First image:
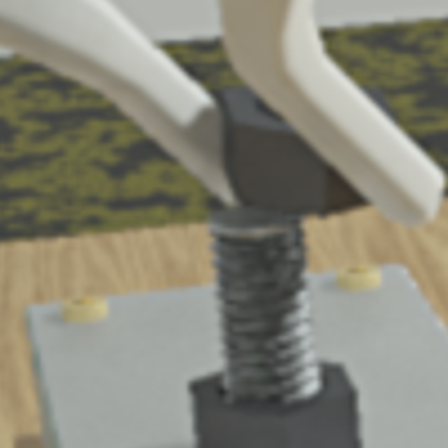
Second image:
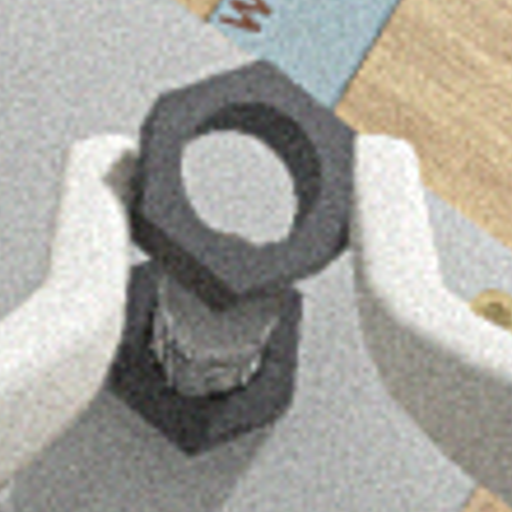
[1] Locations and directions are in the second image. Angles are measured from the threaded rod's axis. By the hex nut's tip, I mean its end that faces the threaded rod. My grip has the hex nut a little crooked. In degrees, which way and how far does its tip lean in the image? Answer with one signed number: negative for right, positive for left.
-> 8°

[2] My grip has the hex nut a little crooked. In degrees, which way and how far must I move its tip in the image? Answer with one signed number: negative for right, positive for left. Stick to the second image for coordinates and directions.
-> -8°

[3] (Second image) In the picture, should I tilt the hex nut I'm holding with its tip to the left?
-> No

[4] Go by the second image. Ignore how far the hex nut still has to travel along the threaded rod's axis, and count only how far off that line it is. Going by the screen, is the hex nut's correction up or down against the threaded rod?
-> The correction is down on the screen.

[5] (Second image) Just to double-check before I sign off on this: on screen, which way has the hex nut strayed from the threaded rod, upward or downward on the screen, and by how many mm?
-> Upward, 6 mm

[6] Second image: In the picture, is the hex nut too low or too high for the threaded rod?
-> It's too high in the picture.
